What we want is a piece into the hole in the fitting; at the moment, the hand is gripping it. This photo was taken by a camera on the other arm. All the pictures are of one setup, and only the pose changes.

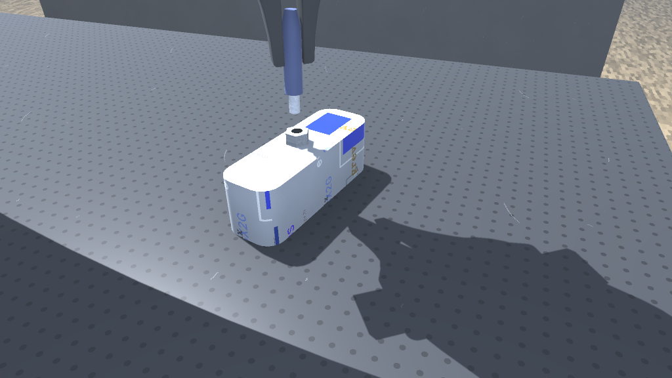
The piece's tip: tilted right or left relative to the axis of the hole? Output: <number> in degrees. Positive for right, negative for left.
-1
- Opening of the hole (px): (297, 130)

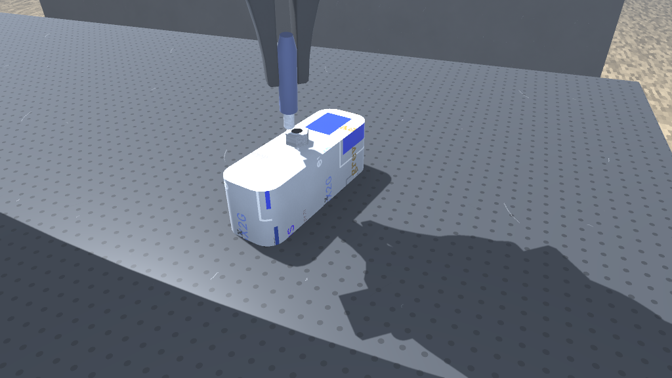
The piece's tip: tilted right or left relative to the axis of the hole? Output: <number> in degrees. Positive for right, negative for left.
-2
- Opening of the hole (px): (297, 130)
